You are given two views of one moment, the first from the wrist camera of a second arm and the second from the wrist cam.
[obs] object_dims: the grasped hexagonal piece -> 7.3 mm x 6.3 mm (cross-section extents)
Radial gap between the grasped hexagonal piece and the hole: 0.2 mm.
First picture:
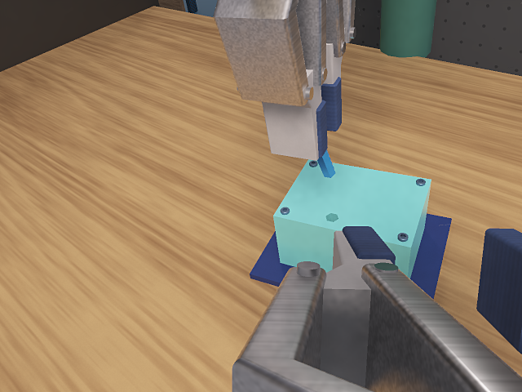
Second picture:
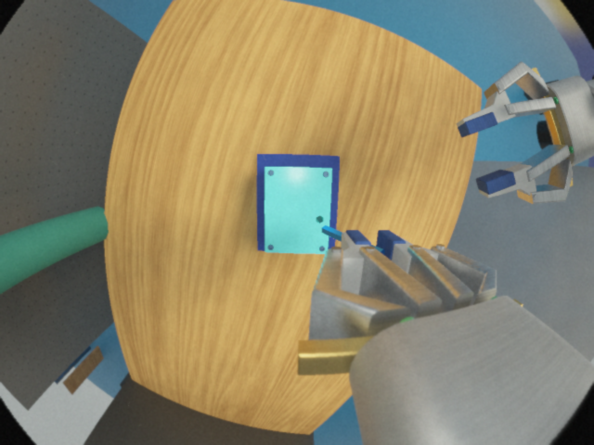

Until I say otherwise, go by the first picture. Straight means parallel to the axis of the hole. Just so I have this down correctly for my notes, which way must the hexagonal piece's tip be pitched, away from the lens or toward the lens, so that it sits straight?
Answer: Toward
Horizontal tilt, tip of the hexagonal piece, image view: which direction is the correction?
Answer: Left
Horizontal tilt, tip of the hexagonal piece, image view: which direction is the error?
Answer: Right
